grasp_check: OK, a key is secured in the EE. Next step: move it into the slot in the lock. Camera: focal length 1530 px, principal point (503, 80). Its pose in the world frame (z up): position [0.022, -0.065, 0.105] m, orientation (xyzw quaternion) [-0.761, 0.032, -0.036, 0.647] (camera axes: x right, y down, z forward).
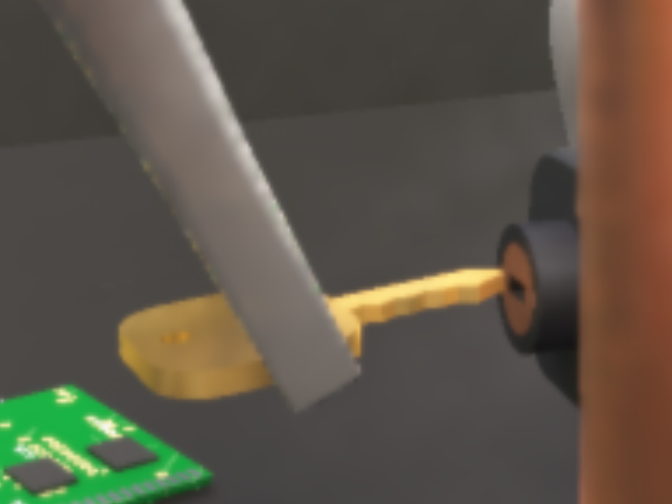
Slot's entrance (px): (517, 289)
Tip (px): (500, 279)
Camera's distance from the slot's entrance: 22.0 cm
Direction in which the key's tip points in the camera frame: [0.87, -0.13, 0.47]
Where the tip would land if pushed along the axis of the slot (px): (514, 278)
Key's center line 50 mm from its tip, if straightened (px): (142, 311)

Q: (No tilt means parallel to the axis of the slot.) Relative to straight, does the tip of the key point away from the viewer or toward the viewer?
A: away

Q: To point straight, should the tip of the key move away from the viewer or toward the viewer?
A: toward

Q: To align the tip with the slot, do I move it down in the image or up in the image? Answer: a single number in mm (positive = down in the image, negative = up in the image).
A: 1.5

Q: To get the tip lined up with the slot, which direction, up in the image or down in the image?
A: Down

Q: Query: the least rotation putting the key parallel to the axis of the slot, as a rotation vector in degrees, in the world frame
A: [-1, 4, -10]

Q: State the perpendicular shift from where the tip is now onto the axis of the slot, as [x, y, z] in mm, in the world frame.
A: [0.3, -1.1, -1.3]

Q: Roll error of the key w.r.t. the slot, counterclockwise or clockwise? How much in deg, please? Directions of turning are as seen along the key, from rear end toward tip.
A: Unclear from this view: probably between 19.0° clockwise and 14.0° counterclockwise. A closer look or another angle would help.

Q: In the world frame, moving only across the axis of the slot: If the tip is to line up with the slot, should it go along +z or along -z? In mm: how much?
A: -z, 1.3 mm

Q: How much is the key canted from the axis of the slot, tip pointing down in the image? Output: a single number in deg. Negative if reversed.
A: -6.6
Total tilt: 10.4°
